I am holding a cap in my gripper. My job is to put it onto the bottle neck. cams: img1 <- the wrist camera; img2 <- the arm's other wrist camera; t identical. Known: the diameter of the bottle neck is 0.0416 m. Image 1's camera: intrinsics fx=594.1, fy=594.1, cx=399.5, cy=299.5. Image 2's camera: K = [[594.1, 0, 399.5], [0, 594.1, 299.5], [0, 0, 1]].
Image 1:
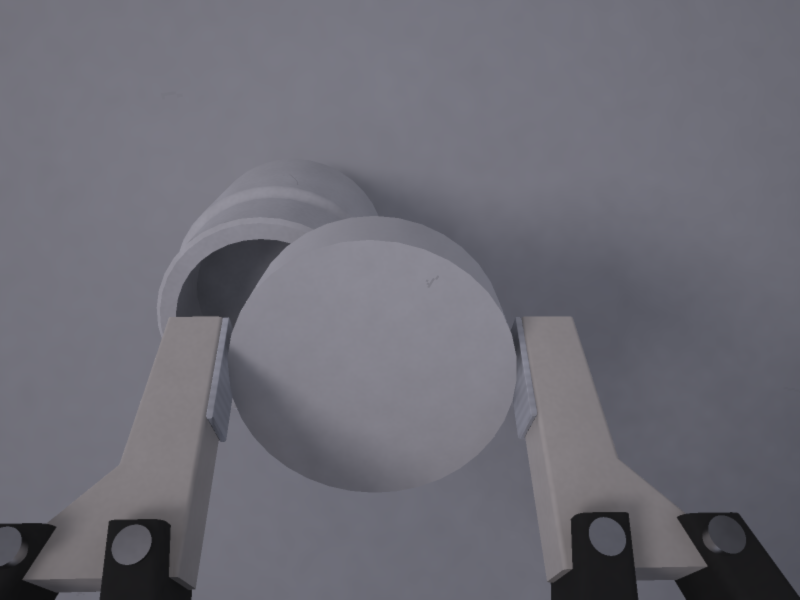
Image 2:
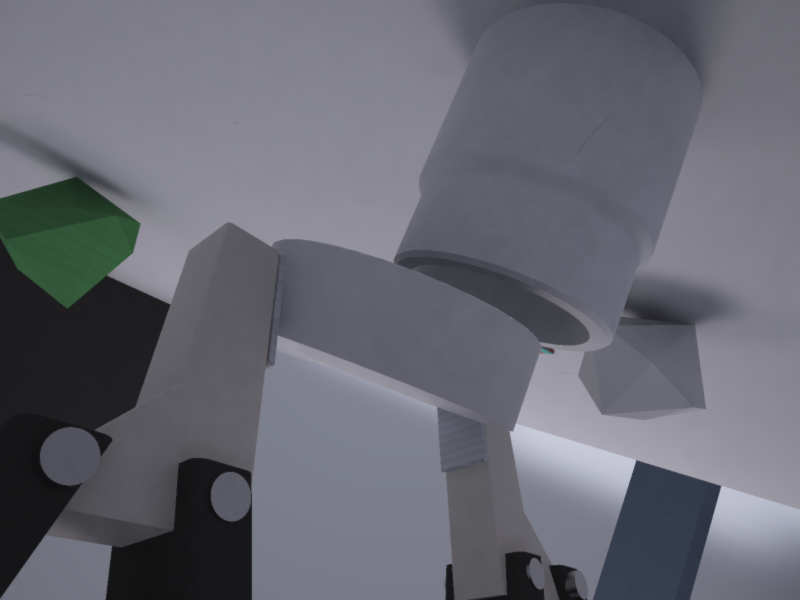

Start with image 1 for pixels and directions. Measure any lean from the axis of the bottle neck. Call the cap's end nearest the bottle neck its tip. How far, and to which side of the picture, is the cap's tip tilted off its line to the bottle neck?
2° to the right

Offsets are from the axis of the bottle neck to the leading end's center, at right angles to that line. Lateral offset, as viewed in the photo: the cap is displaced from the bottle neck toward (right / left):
Right

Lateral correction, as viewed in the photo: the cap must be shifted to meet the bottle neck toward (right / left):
Left

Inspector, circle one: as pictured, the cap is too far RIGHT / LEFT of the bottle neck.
Right

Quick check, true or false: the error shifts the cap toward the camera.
True

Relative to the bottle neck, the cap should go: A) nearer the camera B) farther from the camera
B
